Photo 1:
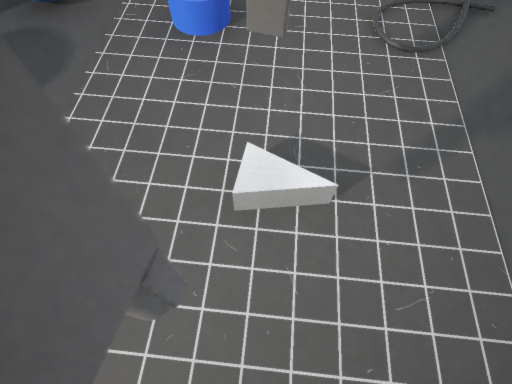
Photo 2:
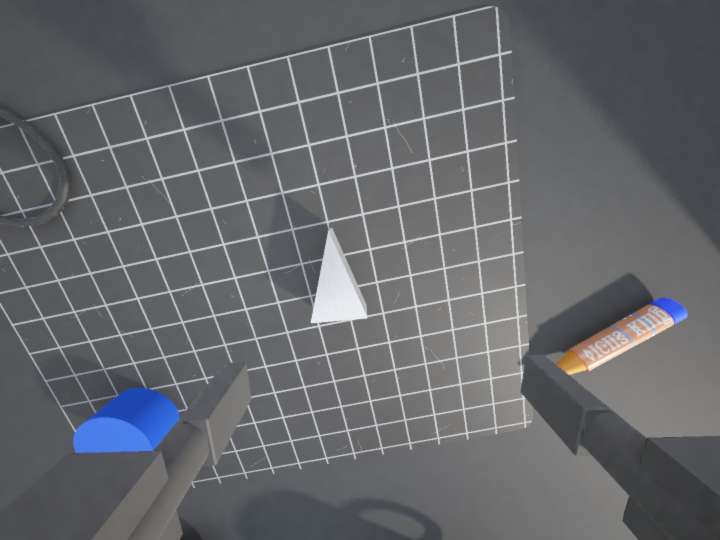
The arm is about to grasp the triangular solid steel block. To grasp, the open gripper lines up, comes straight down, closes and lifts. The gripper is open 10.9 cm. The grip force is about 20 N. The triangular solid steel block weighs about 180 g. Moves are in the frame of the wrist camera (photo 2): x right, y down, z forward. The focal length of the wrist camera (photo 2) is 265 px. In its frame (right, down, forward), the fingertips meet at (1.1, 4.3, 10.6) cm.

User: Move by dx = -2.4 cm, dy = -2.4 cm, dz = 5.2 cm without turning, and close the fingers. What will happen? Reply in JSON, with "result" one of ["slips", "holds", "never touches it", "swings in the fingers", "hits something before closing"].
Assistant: {"result": "never touches it"}

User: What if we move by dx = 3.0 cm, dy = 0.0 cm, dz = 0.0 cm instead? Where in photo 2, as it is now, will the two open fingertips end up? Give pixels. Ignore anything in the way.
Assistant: (325, 381) and (597, 374)

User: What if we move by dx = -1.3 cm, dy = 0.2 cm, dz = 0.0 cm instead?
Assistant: (216, 384) and (489, 377)

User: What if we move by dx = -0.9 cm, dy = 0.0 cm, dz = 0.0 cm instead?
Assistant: (226, 381) and (499, 374)

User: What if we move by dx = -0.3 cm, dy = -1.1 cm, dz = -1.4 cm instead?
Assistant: (223, 366) and (537, 358)
